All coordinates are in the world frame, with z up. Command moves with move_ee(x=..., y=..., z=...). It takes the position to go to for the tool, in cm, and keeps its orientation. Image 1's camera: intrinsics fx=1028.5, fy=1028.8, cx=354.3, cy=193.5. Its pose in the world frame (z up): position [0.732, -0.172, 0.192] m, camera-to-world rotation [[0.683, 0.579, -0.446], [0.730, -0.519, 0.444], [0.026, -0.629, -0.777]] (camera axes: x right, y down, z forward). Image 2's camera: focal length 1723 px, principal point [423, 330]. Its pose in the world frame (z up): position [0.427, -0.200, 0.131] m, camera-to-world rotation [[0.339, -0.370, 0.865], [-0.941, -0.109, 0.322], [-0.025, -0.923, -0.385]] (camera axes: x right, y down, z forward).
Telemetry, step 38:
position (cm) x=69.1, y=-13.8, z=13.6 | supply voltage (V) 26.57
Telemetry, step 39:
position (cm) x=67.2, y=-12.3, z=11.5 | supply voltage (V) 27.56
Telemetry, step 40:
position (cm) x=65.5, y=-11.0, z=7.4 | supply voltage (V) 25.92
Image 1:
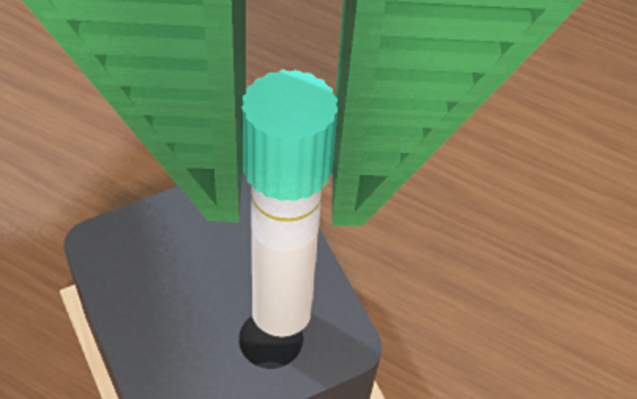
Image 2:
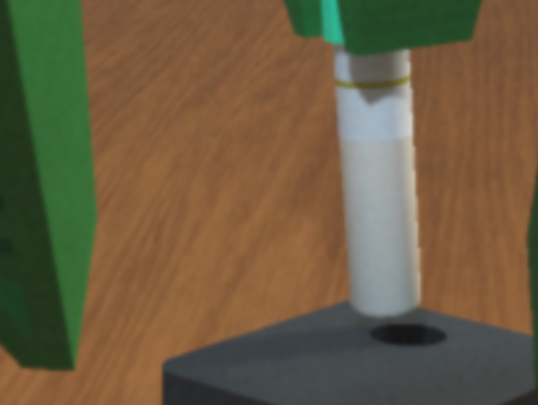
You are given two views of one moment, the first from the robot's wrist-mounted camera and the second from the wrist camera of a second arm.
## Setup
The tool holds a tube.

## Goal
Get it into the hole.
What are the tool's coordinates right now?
x=65.5, y=-11.0, z=7.4

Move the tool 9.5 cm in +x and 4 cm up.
move_ee(x=75.0, y=-11.0, z=11.4)

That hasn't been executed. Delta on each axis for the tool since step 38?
x=-3.6, y=2.8, z=-6.2
